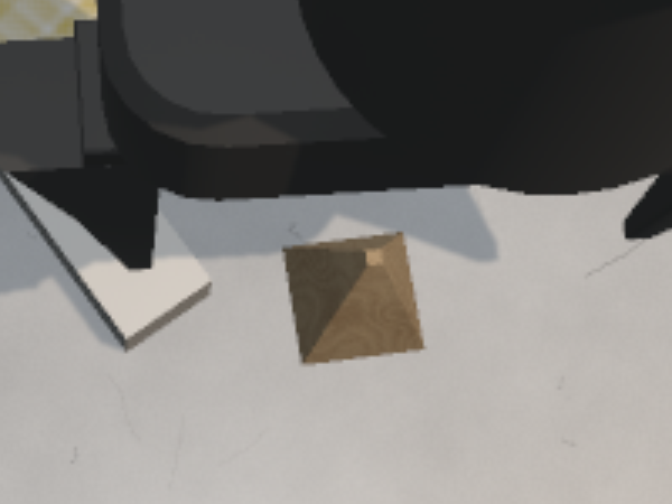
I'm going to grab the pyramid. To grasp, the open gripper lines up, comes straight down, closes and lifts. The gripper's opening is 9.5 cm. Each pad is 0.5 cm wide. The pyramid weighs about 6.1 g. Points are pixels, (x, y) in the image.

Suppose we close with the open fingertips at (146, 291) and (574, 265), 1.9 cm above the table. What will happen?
It's held firmly, and lifts cleanly.
